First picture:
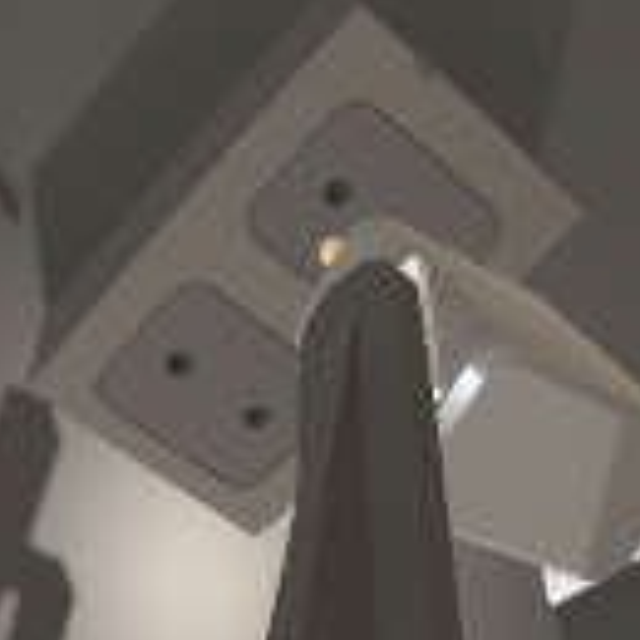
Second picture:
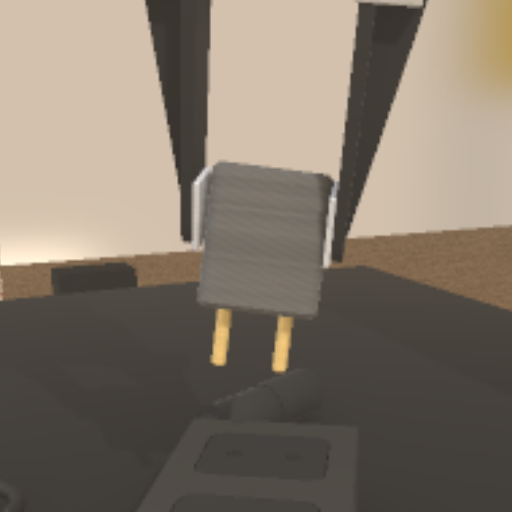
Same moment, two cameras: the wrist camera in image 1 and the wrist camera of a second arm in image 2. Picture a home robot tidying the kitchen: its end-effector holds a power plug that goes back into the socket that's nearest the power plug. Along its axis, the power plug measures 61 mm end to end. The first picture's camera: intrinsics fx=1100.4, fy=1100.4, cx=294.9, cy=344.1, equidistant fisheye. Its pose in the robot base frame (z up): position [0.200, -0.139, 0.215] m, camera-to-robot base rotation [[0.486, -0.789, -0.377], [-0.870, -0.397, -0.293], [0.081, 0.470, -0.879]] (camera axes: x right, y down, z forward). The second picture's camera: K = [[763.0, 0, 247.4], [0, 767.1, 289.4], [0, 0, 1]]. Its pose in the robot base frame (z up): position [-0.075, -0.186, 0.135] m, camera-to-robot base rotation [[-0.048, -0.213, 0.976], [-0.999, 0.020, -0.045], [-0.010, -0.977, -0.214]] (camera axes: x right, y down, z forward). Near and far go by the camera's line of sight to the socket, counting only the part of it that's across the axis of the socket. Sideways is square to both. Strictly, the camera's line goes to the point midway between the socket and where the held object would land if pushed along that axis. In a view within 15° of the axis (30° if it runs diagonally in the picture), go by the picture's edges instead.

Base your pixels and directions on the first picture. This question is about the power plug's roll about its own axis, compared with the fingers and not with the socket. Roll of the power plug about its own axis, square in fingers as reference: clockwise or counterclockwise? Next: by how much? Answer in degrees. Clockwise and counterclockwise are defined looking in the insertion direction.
counterclockwise, 10 deg
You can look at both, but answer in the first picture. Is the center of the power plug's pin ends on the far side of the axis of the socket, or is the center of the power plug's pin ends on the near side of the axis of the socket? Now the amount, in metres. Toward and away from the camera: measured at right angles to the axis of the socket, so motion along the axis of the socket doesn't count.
near side, 0.004 m
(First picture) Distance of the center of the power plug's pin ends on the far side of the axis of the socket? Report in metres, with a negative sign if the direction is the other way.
-0.004
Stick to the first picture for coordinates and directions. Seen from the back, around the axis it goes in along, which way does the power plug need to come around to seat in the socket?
Clockwise
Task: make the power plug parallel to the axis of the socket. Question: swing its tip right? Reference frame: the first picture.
yes
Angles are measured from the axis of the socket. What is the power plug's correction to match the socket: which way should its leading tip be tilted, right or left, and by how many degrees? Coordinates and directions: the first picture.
Right, 10 degrees
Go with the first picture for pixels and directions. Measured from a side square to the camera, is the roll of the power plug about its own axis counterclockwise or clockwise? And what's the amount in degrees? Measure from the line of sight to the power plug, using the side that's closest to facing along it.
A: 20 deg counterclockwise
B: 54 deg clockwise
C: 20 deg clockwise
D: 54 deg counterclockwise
A
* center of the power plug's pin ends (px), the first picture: (382, 274)
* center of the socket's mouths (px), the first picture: (376, 225)
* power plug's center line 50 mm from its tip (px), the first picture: (520, 432)
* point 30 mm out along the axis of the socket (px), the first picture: (404, 296)
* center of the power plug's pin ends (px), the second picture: (248, 367)
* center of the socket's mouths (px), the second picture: (264, 455)
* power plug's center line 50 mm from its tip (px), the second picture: (268, 206)
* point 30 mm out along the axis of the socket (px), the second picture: (263, 364)
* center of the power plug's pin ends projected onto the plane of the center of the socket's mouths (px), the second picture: (249, 454)
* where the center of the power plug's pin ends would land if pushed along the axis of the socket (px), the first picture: (357, 208)
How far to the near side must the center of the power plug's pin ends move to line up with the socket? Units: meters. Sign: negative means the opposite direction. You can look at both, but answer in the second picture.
+0.001
